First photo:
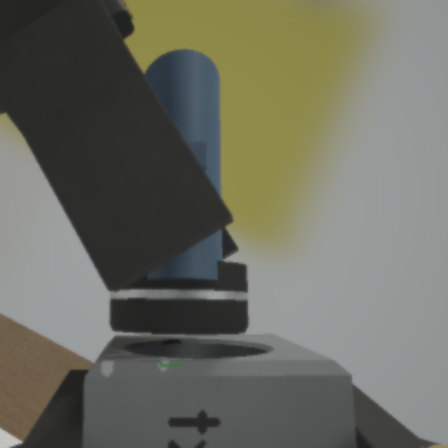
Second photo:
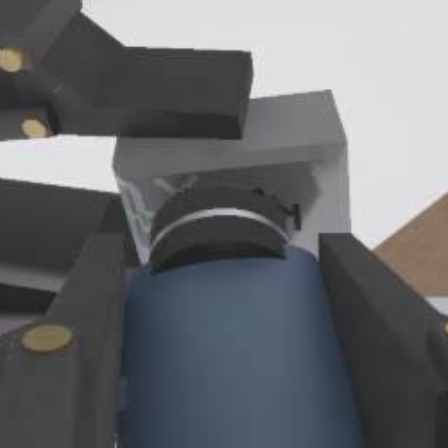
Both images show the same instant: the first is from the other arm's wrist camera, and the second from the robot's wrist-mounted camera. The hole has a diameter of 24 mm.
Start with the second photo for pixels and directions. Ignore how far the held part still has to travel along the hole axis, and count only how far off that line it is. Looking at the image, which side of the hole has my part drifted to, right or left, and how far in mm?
Left, 1 mm
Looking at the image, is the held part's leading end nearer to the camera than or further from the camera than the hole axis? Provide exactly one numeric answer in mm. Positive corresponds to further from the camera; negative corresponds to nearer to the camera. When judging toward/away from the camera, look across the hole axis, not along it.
-3
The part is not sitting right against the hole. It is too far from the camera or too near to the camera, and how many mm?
Too near to the camera, by 3 mm.
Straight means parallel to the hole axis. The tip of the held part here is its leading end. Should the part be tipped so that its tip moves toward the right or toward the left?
Its tip should move toward the right.
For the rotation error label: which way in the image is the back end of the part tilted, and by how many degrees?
Right, 3°
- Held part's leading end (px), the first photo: (178, 331)
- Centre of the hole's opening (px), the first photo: (197, 347)
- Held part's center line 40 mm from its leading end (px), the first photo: (179, 110)
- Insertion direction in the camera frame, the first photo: [0.00, 0.99, -0.17]
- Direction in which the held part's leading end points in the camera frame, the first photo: [-0.01, 0.97, -0.22]
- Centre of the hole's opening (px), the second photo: (222, 232)
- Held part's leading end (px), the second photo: (217, 232)
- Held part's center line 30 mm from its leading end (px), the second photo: (235, 423)
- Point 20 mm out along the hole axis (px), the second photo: (225, 340)
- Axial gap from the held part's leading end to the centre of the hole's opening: 3 mm
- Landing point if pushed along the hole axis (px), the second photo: (217, 220)
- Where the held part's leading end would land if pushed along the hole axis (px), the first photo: (178, 347)
